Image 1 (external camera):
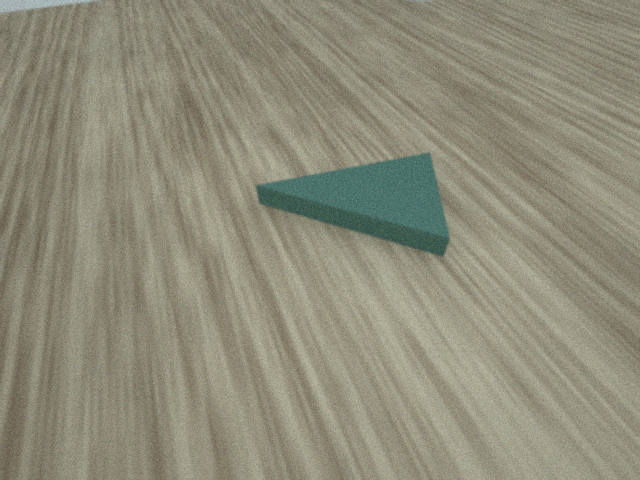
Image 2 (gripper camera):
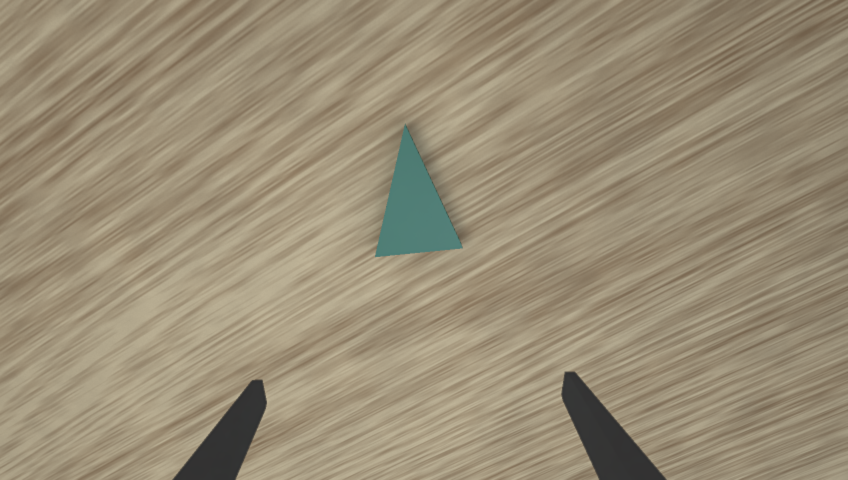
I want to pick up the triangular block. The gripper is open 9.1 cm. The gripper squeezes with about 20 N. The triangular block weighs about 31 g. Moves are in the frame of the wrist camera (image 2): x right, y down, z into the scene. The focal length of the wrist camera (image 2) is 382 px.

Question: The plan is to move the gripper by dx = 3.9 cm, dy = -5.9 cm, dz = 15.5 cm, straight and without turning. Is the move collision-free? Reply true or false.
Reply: false
